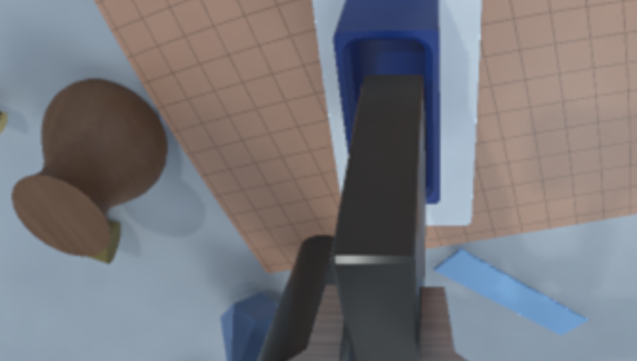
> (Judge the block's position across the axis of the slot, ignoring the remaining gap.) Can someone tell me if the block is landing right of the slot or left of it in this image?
It's landing right of it.

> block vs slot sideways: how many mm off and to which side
2 mm, right

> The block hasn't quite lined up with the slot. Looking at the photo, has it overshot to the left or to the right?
It has overshot to the right.
